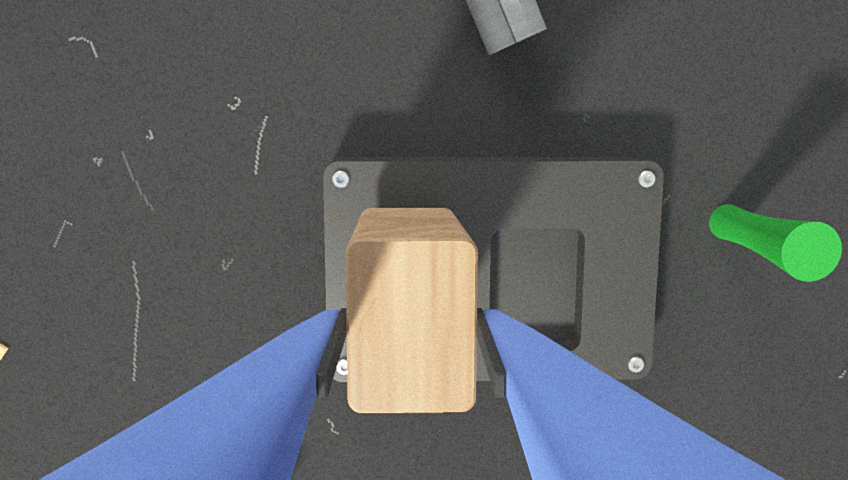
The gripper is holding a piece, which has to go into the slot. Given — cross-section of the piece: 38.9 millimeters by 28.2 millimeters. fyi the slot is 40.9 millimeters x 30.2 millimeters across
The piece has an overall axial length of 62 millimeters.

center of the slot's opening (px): [536, 291]
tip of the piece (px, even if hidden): [407, 271]
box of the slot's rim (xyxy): [488, 228, 585, 352]
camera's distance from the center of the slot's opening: 23.4 cm
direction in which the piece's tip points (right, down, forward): [-0.03, -0.14, 0.99]
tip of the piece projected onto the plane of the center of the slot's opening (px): [407, 263]
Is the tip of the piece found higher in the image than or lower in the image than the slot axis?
higher
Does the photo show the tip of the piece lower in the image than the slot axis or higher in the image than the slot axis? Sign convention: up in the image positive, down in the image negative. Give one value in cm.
0.93
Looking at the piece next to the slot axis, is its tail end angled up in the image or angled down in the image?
up
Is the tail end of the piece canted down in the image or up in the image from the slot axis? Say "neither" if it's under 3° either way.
neither
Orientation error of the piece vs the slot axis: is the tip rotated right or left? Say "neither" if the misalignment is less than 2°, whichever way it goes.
neither
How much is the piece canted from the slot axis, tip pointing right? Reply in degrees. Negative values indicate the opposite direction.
0
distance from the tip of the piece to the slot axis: 4.26 cm
